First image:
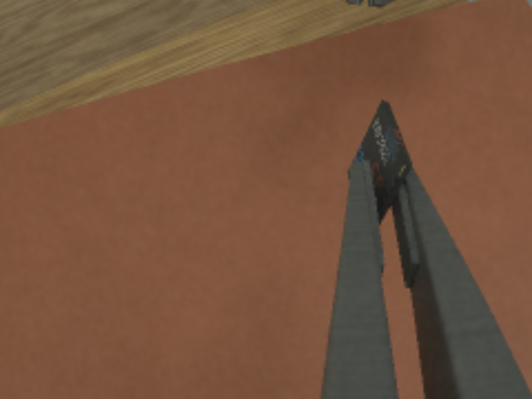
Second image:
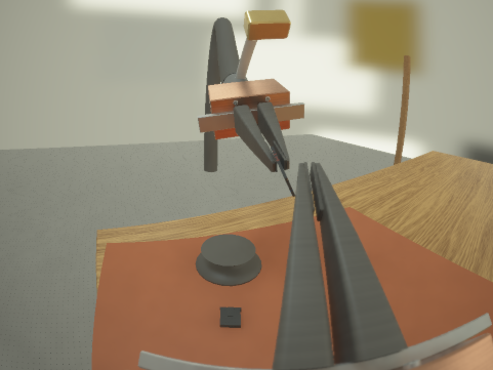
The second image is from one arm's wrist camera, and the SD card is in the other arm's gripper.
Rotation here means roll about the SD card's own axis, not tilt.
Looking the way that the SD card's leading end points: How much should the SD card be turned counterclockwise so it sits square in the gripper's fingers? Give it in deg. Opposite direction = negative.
20
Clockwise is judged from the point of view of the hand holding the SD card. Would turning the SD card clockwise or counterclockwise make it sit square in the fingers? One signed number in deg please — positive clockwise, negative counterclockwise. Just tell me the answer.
-20
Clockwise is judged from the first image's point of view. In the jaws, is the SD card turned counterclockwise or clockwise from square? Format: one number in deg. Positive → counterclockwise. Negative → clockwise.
-20
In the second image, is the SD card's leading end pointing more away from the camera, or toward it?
toward
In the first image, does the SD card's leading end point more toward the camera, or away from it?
away
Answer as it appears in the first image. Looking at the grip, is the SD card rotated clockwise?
yes
